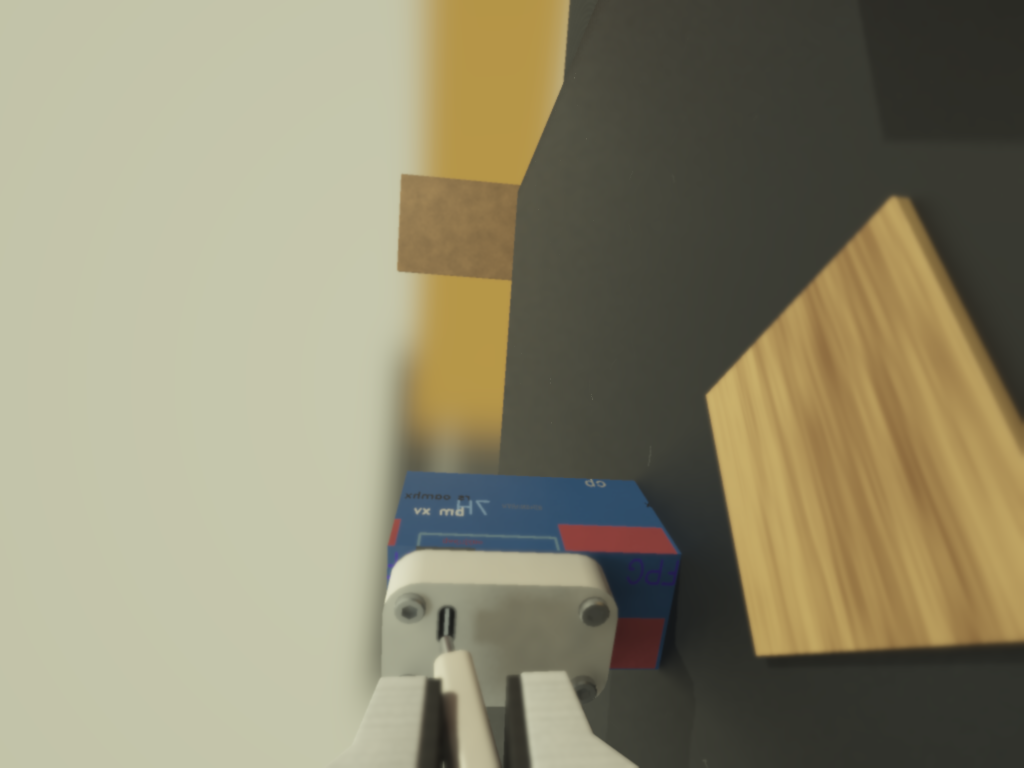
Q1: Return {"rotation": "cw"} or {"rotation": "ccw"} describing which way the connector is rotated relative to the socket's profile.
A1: {"rotation": "ccw"}

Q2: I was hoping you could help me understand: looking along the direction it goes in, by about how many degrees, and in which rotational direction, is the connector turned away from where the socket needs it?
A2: 3° counterclockwise

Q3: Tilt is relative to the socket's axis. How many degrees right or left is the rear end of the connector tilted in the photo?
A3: 12° right.

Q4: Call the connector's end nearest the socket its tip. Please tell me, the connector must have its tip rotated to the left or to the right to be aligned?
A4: To the right.
